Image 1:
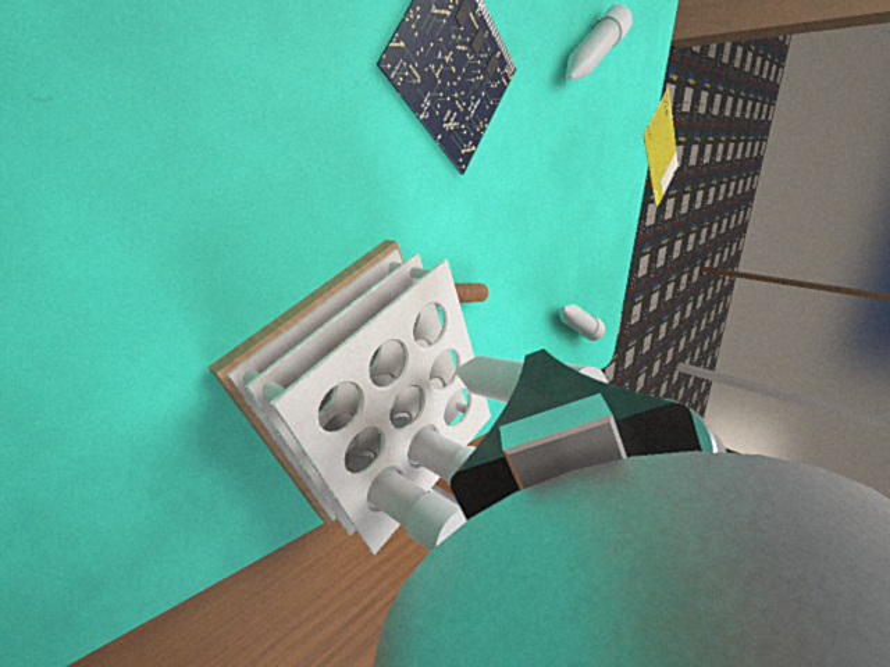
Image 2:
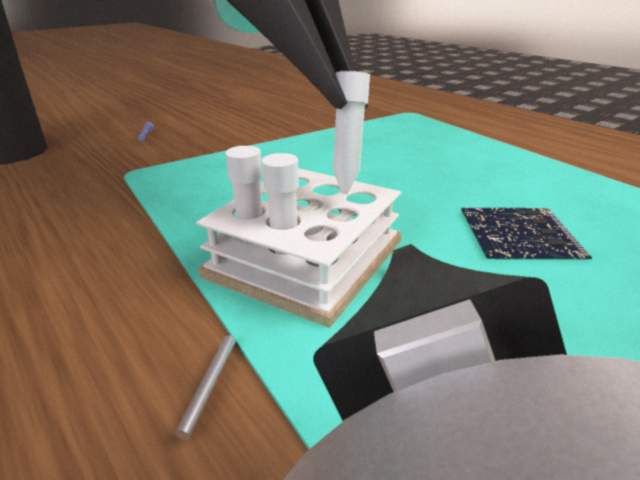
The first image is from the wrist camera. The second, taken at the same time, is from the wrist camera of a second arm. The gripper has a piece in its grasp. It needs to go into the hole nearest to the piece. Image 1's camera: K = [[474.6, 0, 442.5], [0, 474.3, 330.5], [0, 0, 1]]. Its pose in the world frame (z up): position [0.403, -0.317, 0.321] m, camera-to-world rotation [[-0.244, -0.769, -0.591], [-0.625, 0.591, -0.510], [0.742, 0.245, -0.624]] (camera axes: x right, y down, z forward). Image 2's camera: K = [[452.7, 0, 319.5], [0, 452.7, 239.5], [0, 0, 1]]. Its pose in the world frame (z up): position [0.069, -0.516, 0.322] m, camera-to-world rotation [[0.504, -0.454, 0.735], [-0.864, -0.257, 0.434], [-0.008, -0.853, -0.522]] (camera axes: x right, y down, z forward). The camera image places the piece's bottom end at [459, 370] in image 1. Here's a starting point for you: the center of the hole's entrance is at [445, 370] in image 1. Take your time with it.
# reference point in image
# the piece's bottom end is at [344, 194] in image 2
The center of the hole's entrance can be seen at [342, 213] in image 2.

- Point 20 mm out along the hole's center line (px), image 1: [483, 385]
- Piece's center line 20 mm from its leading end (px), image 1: [490, 377]
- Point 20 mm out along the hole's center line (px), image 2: [342, 181]
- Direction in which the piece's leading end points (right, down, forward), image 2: [-0.06, 0.98, 0.21]
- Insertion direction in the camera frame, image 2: [0.01, 0.85, 0.52]
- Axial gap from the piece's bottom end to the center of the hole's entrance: 9.9 mm
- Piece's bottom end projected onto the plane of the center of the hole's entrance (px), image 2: [344, 209]
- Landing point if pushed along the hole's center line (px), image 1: [441, 363]

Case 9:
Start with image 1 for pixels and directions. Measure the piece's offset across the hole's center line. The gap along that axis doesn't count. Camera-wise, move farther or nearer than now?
Farther

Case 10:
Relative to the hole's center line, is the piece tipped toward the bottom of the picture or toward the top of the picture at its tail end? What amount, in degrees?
5° up

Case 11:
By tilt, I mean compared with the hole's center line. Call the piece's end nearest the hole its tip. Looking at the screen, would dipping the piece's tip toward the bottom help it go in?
No

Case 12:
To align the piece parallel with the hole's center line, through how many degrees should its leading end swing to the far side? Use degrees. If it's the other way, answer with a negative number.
-19

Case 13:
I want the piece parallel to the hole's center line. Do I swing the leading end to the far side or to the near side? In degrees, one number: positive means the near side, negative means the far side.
19

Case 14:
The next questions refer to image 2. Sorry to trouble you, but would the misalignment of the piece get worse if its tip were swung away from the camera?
No
